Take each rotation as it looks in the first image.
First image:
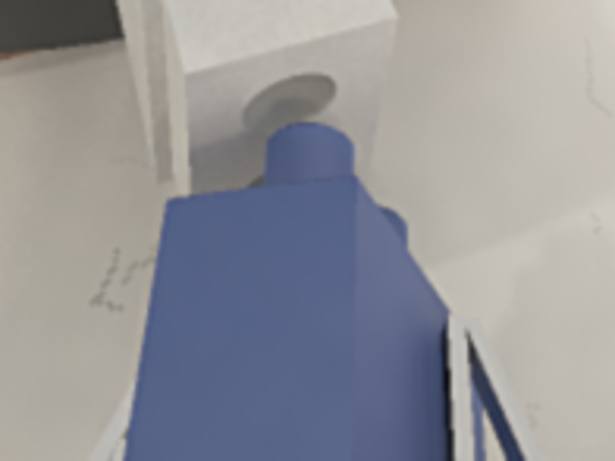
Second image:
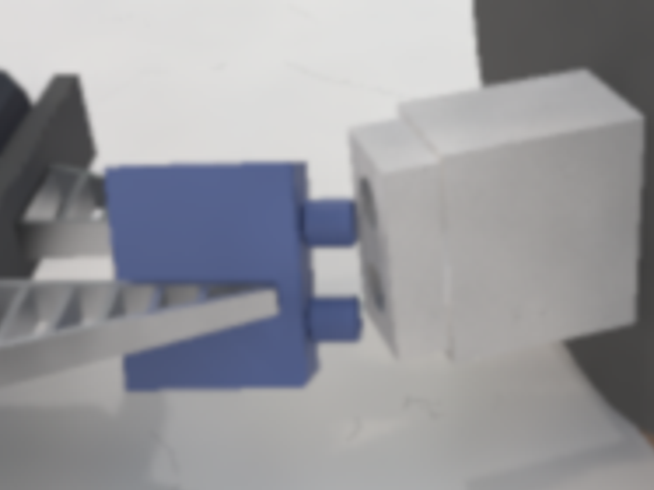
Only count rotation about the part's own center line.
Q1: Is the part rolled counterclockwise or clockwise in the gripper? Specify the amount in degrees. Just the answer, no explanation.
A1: 24° counterclockwise
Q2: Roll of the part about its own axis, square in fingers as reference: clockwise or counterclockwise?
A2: Counterclockwise
